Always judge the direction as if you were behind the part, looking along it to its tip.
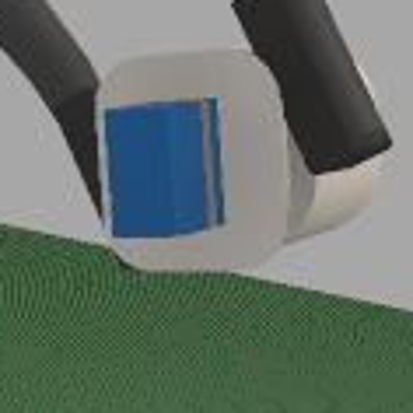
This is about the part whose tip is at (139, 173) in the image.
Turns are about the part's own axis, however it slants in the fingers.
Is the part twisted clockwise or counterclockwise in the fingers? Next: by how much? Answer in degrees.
23° counterclockwise
